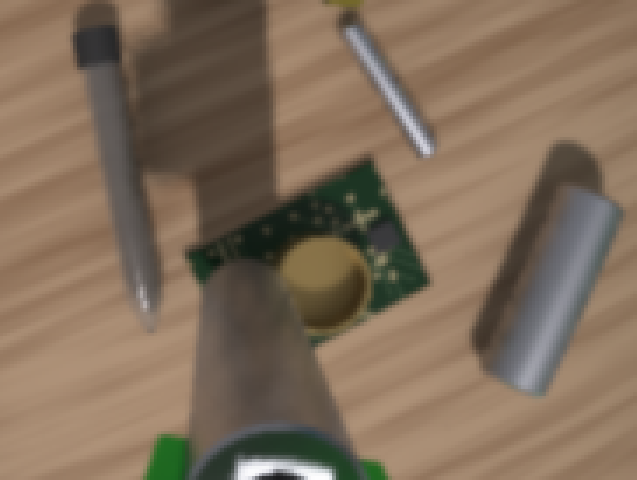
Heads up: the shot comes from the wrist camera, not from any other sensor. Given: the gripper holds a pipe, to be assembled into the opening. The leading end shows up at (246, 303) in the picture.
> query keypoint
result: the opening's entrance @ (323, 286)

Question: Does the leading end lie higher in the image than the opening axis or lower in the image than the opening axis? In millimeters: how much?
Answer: lower, 3.1 mm

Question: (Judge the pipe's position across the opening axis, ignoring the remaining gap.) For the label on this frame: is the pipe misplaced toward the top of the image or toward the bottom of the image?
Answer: Bottom

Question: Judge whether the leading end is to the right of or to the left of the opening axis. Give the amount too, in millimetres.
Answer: left, 24.4 mm

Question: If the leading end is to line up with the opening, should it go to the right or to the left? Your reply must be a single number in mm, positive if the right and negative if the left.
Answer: +24.4

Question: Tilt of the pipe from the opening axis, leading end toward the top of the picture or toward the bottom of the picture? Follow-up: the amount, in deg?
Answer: up, 2 degrees

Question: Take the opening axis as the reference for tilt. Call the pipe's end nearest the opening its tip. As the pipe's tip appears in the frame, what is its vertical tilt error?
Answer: Tip tilted up
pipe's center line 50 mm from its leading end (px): (253, 351)
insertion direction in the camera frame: [-0.10, 0.00, 0.99]
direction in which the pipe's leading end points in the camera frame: [-0.04, -0.04, 1.00]
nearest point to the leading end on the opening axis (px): (329, 291)
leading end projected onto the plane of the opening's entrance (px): (243, 298)
